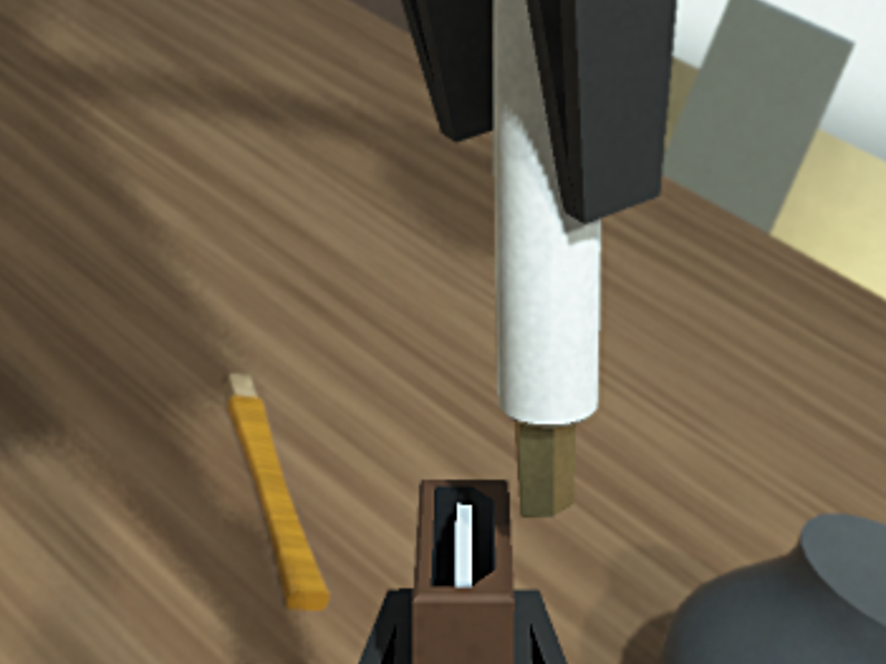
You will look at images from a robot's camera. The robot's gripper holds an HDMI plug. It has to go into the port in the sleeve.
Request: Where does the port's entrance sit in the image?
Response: (463,533)

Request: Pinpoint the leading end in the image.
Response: (543,477)

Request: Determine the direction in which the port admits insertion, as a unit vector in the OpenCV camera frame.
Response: [-0.01, 0.93, 0.37]

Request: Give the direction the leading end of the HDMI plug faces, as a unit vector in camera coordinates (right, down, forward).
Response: [0.01, 0.95, 0.30]

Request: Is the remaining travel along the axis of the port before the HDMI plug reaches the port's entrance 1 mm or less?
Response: No

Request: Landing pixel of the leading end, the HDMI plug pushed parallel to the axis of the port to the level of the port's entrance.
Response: (542,512)

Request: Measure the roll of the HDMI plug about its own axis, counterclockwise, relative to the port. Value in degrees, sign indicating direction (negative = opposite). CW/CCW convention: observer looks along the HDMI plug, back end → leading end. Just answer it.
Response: 0

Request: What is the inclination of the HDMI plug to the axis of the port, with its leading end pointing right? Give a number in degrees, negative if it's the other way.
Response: 1

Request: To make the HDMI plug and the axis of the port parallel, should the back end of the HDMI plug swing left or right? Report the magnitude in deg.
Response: Right, 1 deg

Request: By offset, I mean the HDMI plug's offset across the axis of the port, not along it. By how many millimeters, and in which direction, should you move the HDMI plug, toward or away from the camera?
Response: 3.4 mm toward the camera

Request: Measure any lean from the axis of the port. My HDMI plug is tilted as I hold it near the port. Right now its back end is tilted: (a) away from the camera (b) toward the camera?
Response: a

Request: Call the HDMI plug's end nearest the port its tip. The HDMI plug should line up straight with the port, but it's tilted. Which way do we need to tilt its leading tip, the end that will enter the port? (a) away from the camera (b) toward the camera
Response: a
